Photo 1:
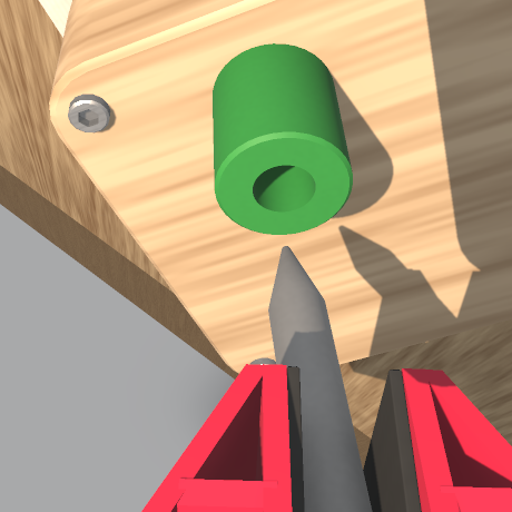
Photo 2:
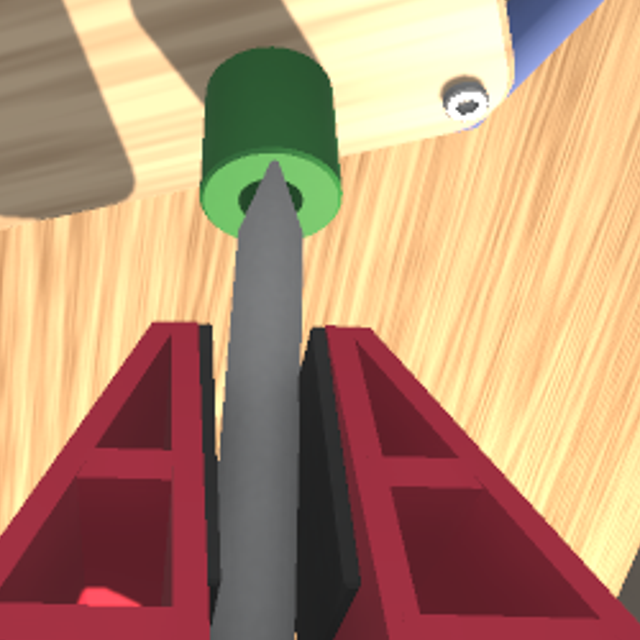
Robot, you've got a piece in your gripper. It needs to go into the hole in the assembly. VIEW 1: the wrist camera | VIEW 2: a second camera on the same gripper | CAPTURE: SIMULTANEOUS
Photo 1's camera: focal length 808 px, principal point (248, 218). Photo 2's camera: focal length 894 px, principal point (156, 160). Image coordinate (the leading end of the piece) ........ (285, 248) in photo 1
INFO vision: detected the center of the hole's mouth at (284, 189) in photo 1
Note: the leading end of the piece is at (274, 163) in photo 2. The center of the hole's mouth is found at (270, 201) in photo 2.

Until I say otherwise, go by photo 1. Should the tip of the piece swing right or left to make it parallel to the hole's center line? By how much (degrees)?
3° right

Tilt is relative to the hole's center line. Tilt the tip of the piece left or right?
Right

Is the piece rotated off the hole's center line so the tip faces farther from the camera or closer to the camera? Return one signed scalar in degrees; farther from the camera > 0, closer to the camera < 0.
3

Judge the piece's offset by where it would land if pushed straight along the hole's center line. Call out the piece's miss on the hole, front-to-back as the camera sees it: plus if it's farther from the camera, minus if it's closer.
+7 mm
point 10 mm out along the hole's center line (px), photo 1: (292, 264)
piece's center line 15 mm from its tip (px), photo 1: (307, 363)
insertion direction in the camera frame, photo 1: [-0.04, -0.70, 0.71]
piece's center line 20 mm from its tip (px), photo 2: (263, 359)
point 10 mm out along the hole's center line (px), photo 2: (271, 283)
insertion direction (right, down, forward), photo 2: [0.08, -0.70, 0.71]
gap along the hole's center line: 2 mm
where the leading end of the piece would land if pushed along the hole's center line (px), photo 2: (274, 150)
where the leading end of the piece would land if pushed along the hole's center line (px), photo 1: (284, 237)

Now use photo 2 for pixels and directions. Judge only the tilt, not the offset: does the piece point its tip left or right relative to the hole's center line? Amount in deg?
3° right

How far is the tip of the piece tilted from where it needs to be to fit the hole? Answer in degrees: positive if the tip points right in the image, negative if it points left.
+3°
